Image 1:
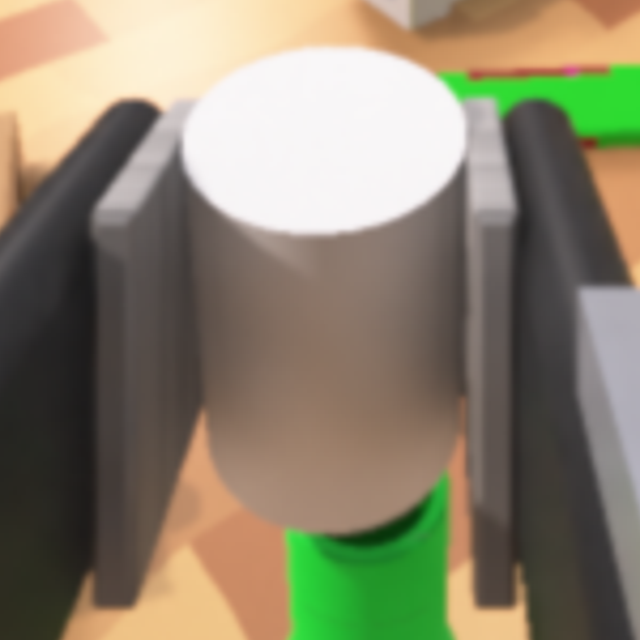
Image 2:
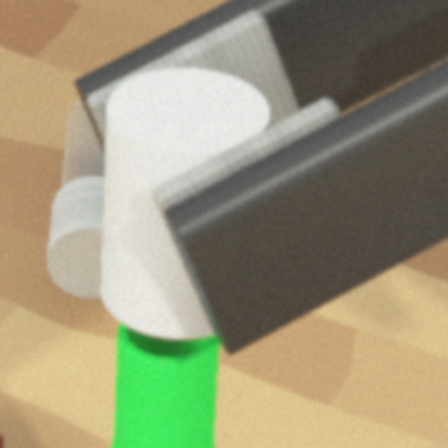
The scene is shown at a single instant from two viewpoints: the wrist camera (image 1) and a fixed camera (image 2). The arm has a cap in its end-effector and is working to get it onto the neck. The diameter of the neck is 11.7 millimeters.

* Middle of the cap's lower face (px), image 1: x=334, y=417
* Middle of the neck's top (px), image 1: x=367, y=483
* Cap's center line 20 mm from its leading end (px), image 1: x=327, y=182
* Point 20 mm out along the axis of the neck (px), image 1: x=361, y=260
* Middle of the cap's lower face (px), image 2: x=179, y=294
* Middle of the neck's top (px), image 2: x=168, y=332
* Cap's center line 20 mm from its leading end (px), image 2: x=186, y=141
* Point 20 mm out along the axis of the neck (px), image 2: x=174, y=183
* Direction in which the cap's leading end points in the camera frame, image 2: [-0.06, 0.87, 0.48]
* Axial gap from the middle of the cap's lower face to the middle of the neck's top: 6.5 mm
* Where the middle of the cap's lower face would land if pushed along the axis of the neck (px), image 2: x=177, y=342
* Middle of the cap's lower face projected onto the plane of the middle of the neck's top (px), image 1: x=337, y=486
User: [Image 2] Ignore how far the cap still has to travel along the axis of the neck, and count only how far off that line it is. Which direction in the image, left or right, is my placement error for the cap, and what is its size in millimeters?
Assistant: Right, 1.0 mm
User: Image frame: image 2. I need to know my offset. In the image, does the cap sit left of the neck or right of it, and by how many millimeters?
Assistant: Right of it, 1.0 mm
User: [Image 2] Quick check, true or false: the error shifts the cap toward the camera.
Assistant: True
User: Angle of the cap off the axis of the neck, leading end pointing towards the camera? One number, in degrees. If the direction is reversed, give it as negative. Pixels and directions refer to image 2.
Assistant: 0
